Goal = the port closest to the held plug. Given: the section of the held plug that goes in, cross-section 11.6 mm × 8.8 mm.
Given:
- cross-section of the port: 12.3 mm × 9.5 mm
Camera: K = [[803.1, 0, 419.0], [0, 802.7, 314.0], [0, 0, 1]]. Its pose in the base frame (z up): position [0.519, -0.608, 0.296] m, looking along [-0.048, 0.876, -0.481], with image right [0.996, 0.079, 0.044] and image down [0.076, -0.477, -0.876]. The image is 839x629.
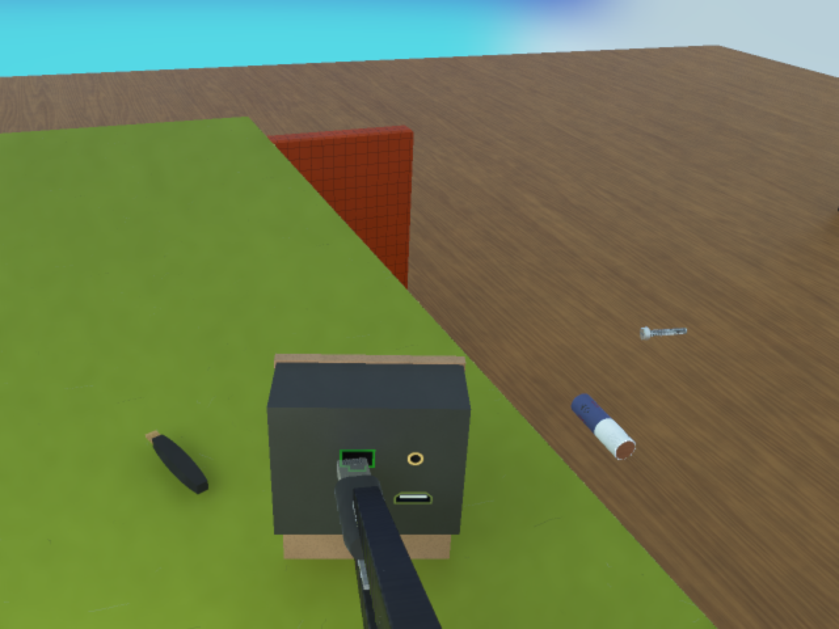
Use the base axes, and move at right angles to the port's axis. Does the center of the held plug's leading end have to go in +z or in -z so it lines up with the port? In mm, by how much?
-z, 0.1 mm
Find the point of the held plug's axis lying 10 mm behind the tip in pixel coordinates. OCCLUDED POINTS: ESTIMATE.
(355, 480)
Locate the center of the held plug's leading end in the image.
(351, 465)
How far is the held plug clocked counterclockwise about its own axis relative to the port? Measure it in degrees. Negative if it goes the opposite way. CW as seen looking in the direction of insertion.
0
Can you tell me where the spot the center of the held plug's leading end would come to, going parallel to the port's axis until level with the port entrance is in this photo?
(352, 458)
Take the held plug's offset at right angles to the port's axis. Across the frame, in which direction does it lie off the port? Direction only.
left
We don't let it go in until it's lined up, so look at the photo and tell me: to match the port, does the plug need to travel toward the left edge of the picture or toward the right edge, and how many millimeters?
Toward the right edge, 2.1 mm
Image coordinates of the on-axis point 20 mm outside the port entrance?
(356, 492)
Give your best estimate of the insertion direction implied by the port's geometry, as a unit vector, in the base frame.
[-0.12, 0.99, 0.00]
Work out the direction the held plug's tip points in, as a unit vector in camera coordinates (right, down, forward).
[-0.21, -0.40, 0.89]
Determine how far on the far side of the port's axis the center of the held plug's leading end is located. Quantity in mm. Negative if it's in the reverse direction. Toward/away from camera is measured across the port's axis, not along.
0.0
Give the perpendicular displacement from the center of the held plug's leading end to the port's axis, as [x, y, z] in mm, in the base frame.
[2.1, 0.3, -0.1]
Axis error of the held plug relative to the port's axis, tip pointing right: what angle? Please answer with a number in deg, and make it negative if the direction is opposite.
-9
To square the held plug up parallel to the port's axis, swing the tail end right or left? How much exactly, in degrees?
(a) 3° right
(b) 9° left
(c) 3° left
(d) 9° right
b
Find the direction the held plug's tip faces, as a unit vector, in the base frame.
[-0.28, 0.95, -0.09]
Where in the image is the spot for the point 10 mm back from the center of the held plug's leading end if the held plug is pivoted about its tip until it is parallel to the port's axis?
(350, 482)
